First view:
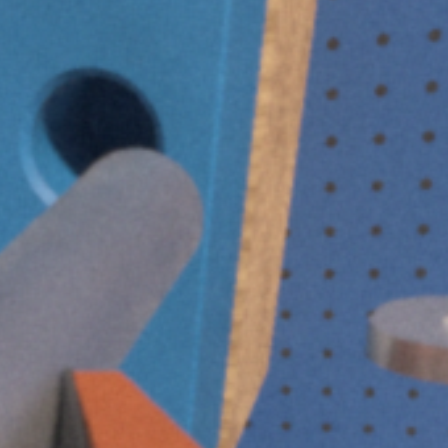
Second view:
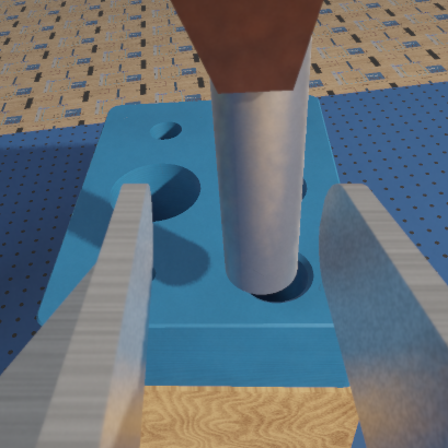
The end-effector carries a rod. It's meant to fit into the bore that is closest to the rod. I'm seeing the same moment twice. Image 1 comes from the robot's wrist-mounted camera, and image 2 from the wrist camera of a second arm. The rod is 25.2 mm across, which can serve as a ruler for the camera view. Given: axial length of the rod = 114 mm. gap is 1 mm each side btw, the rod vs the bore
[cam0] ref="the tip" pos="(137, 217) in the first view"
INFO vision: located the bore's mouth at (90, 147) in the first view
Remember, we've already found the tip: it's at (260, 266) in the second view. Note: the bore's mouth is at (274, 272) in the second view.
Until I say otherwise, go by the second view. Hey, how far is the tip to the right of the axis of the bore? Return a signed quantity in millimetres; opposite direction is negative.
-5
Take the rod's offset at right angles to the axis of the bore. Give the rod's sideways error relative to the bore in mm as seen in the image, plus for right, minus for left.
-5 mm
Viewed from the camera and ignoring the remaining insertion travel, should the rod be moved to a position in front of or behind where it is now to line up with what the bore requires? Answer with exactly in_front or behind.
behind
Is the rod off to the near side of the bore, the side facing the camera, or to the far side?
near
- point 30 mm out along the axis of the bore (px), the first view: (41, 188)
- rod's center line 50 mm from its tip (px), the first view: (52, 318)
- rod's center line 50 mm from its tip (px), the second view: (259, 149)
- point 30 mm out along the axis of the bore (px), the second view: (275, 218)
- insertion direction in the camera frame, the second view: [0.10, 0.73, 0.67]
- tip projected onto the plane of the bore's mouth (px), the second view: (260, 304)
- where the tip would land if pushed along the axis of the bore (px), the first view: (165, 185)
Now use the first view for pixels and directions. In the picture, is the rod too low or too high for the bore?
It's too low in the picture.
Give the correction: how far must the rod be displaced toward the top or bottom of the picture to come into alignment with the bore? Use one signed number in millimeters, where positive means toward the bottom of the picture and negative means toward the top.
-6 mm
